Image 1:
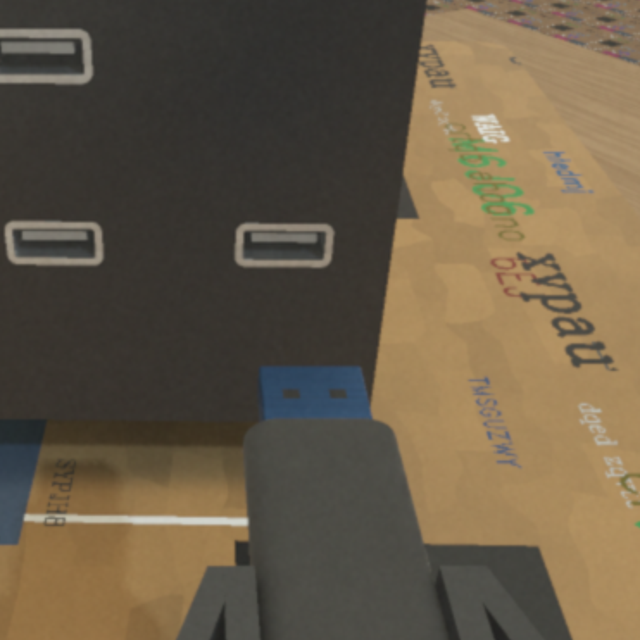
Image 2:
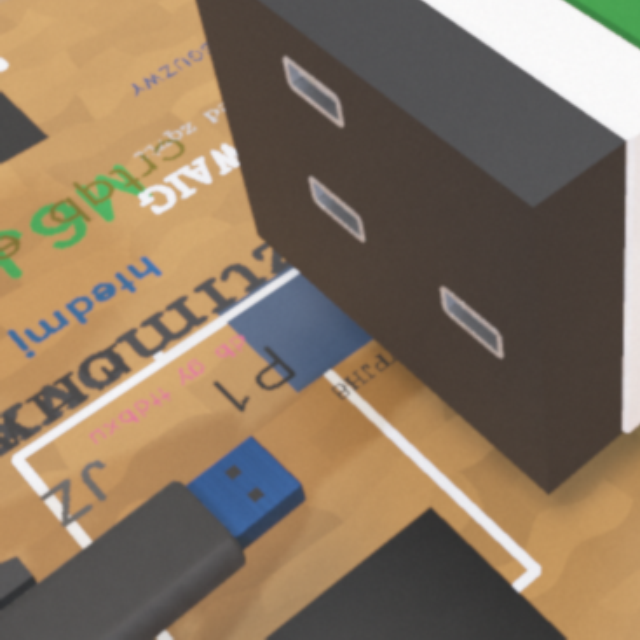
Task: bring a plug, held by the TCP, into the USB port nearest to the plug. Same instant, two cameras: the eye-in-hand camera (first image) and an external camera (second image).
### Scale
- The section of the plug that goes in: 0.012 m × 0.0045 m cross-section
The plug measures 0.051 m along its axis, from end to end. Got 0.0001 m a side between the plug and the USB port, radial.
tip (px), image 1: [308, 381]
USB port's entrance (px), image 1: [284, 245]
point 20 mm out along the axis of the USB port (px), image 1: [292, 312]
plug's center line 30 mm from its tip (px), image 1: [337, 559]
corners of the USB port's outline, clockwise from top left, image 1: [243, 230], [326, 230], [324, 260], [242, 259]
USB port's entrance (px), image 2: [471, 322]
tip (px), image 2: [279, 466]
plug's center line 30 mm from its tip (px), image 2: [103, 605]
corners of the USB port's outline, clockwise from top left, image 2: [444, 290], [497, 334], [498, 353], [447, 310]
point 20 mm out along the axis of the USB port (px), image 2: [372, 395]
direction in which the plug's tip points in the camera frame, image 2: [0.71, -0.55, 0.45]
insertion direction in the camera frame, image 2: [0.72, -0.52, 0.45]
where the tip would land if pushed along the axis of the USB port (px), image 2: [474, 321]
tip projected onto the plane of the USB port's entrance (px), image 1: [289, 240]
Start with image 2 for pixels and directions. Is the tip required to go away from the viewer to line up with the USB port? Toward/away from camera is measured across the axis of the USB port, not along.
yes
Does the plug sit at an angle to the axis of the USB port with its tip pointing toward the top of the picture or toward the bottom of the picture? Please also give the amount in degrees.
up, 2°
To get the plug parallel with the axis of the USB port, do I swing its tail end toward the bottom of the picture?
no
